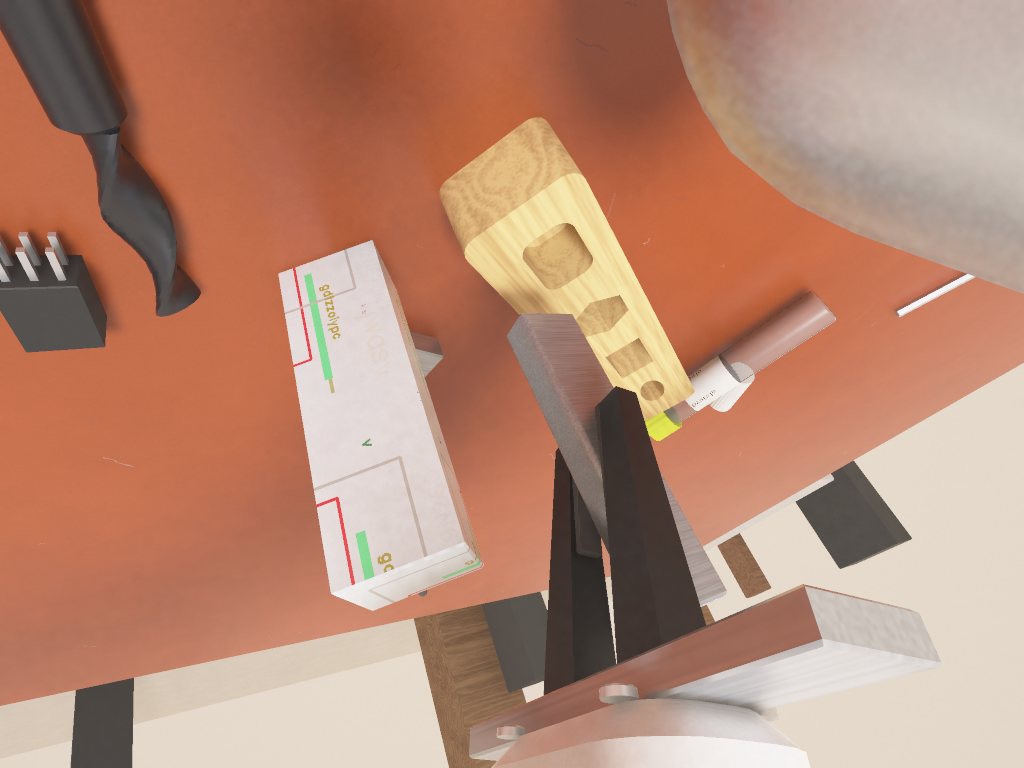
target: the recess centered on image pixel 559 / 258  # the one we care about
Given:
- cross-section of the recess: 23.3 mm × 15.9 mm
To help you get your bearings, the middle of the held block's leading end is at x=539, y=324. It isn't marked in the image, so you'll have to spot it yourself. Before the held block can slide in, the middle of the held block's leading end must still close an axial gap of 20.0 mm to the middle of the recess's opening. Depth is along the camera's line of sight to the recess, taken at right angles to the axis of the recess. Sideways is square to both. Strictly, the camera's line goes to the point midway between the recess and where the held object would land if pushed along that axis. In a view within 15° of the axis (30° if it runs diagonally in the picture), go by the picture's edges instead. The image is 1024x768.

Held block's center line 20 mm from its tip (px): x=571, y=387
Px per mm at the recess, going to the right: 3.7
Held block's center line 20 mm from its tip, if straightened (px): x=569, y=386
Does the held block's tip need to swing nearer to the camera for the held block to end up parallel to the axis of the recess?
No
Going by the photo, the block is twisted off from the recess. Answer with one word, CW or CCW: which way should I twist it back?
CW
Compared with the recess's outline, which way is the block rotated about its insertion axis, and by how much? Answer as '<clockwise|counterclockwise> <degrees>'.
counterclockwise 36
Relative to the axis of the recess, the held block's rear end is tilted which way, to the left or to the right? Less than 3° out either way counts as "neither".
neither
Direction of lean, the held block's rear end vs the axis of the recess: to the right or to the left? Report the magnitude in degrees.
Right, 1°
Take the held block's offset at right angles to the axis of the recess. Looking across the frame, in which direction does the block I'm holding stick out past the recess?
To the left.
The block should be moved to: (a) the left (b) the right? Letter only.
b
